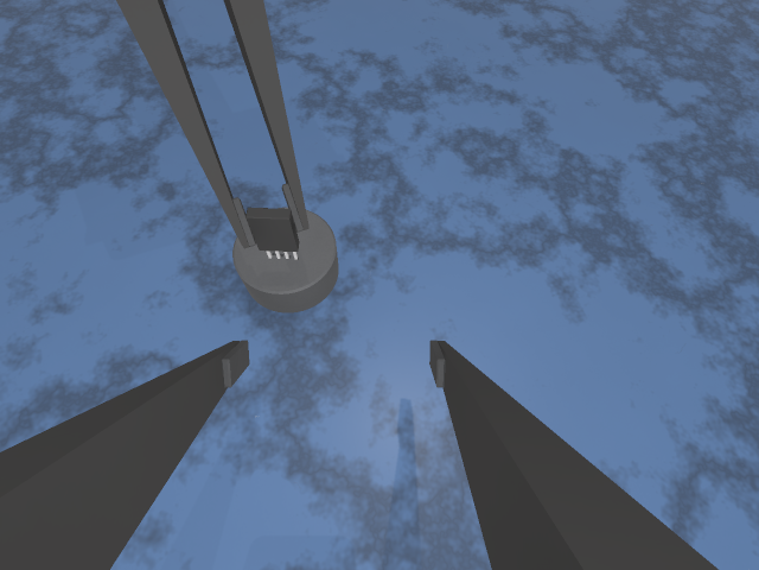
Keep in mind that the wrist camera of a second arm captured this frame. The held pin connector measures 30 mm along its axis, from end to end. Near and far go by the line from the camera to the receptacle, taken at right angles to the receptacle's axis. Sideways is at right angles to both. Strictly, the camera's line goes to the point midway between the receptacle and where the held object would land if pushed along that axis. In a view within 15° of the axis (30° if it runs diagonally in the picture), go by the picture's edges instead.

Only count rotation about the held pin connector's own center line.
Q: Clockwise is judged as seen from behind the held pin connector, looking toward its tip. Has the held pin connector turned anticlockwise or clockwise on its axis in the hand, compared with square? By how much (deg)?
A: 23.3° clockwise

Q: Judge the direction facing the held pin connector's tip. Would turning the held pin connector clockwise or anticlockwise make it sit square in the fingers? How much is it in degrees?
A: 23.3° clockwise

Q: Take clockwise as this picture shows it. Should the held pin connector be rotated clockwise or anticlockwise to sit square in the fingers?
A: Anticlockwise

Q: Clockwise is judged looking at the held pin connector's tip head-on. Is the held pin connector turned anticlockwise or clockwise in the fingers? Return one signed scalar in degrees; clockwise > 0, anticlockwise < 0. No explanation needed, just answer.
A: -23.3
